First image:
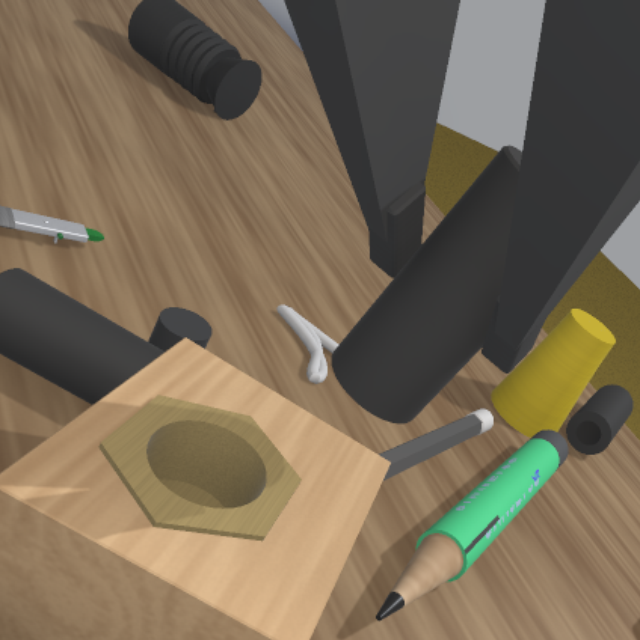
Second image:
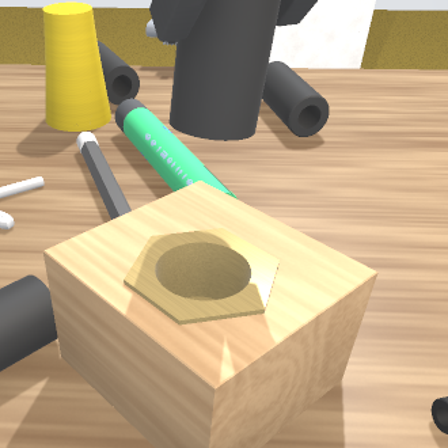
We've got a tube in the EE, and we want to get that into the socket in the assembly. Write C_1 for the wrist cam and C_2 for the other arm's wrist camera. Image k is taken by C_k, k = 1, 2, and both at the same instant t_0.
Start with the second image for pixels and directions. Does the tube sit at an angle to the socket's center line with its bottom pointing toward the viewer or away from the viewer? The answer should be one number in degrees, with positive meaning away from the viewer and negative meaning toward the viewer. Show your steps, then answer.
If it were straight, the tube would be seen about 67° from end-on
It's seen about 74° from end-on
Its top leans 74 - 67 = 7° away from the viewer, so its bottom points toward the viewer
Final answer: -7

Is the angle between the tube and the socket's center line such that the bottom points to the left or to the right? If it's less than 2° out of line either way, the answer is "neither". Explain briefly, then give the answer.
Bottom at (212, 125)
20 mm back along its center line: (225, 37)
If it were straight, that would be at (217, 39)
The difference has a component of 7.0 px to the right
At about 4.4 px/mm, that's 7.0 / 4.4 = 1.6 mm
Its top leans asin(1.6 / 20) = 5° that way, so its bottom points to the left
Final answer: left

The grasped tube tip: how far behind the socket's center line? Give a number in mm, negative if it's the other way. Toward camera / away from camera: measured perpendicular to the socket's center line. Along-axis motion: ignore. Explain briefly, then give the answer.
The second image: bottom at (212, 125), socket at (203, 269)
The first image: bottom at (375, 383), socket at (209, 462)
Let g be the gap along the axis, d the offset away from the second image's camera, and s the offset to the right in the second image
s ≈ -0.1 mm
In the second image it looks 36.0 mm out along the axis: 0.8 g + 0.6 d = 36.0
In the first image it looks 22.0 mm across the axis (right is positive): 0.83 d + 0.56 s = 22.0
Solving: g = 25.1 mm, d = 26.6 mm
Final answer: +26.6

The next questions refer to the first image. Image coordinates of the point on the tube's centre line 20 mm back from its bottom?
(434, 317)

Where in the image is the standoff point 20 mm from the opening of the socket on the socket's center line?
(248, 389)

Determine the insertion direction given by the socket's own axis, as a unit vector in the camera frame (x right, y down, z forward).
[-0.53, 0.71, 0.45]

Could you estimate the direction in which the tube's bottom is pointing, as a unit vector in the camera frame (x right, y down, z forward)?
[-0.64, 0.64, 0.42]

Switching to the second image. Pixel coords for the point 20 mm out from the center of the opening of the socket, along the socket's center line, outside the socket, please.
(208, 197)

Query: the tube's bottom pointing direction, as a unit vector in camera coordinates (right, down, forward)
[-0.09, 0.80, 0.60]

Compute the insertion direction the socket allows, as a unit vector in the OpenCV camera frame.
[0.01, 0.73, 0.68]

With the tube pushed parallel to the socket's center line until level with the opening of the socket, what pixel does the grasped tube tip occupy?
(206, 213)

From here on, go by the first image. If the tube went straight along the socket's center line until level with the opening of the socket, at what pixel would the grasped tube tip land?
(323, 464)

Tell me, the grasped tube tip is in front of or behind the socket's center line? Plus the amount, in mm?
16.9 mm behind

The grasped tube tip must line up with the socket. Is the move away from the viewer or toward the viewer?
toward

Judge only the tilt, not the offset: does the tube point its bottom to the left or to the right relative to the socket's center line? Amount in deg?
8° left

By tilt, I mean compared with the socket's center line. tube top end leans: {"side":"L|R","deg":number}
{"side":"R","deg":8}
